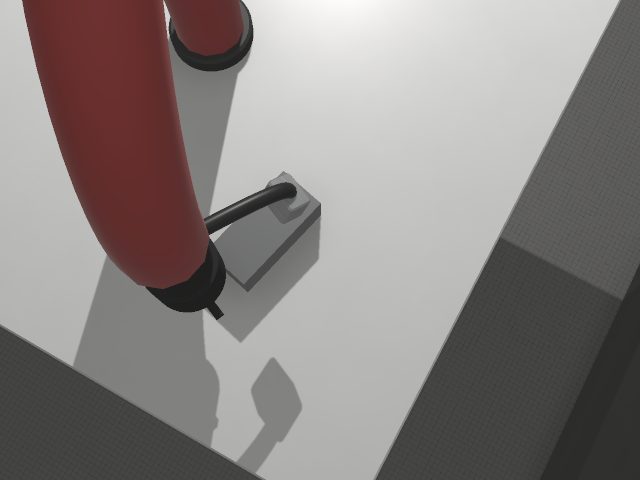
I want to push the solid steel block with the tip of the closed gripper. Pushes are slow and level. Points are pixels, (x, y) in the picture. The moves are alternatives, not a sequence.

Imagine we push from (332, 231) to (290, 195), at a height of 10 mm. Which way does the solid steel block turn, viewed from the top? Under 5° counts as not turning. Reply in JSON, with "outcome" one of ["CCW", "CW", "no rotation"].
{"outcome": "CCW"}

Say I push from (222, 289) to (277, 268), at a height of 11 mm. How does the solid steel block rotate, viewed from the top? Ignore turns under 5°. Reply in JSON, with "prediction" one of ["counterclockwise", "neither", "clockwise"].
{"prediction": "counterclockwise"}

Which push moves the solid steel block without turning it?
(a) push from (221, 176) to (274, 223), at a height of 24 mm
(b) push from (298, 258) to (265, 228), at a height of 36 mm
(b)

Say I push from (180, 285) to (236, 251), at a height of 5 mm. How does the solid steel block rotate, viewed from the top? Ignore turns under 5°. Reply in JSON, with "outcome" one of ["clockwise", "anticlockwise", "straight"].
{"outcome": "straight"}
